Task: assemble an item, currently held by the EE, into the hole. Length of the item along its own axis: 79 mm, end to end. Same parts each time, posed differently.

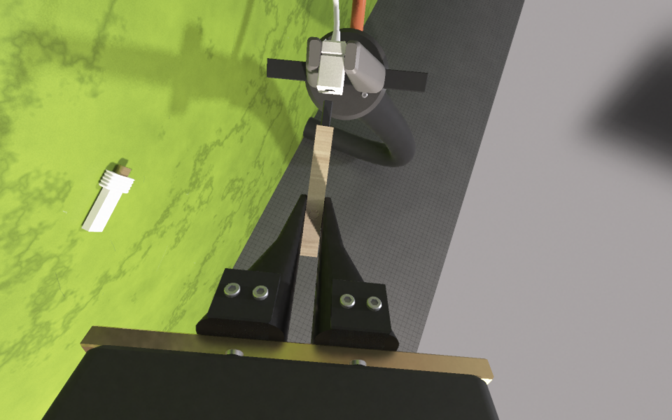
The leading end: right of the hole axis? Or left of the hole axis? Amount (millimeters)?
0 mm
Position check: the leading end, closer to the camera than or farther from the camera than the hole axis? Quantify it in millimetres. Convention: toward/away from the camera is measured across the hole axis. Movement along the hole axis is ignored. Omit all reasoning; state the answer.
0 mm
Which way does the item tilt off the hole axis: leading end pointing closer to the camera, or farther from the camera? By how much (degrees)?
Farther, 1 degree
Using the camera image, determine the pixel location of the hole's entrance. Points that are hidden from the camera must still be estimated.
(329, 90)

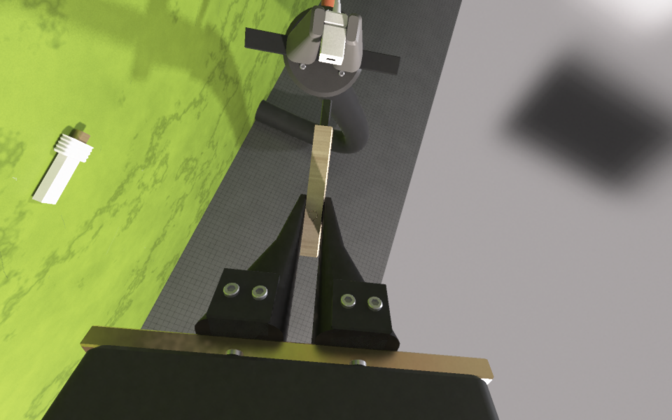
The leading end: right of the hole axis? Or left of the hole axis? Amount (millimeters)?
Right, 1 mm
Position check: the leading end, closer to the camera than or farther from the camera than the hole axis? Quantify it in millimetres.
Closer, 11 mm
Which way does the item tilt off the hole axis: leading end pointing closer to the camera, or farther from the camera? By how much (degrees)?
0 degrees
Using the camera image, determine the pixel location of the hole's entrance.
(330, 59)

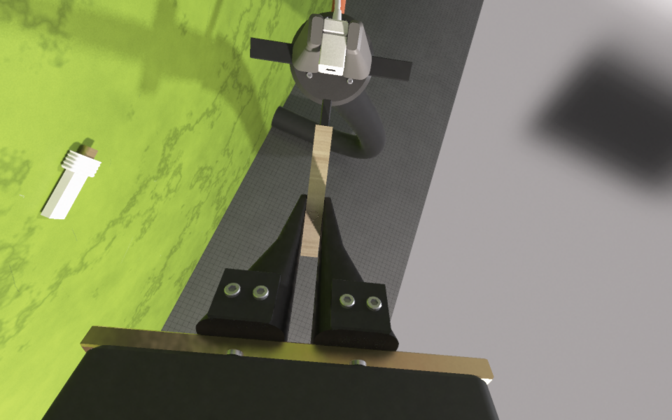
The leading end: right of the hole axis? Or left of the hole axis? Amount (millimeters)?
0 mm
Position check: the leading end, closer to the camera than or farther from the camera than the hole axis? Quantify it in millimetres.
0 mm
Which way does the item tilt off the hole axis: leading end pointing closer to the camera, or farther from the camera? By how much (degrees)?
0 degrees
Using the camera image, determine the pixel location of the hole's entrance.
(330, 70)

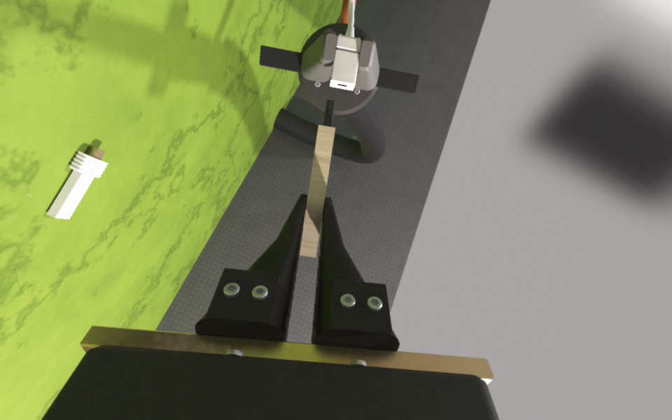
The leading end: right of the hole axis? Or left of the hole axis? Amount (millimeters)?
Left, 4 mm
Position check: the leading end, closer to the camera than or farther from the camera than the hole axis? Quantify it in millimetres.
Closer, 3 mm
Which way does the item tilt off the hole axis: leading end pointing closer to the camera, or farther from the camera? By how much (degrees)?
0 degrees
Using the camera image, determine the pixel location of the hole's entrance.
(342, 85)

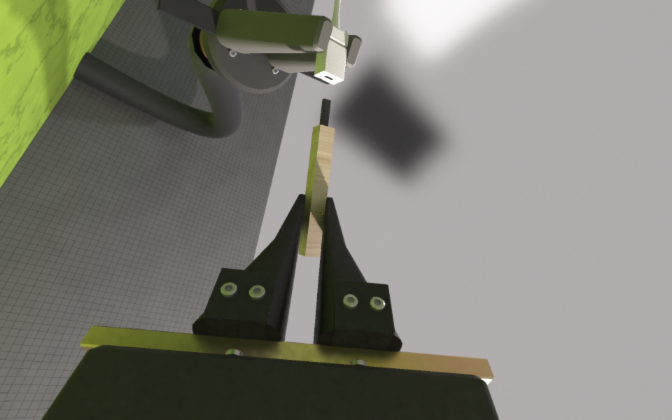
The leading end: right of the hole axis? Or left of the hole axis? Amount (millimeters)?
0 mm
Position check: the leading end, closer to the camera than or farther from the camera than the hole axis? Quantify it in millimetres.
Farther, 2 mm
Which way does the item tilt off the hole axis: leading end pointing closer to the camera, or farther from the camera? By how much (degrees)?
0 degrees
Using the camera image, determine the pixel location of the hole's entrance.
(328, 77)
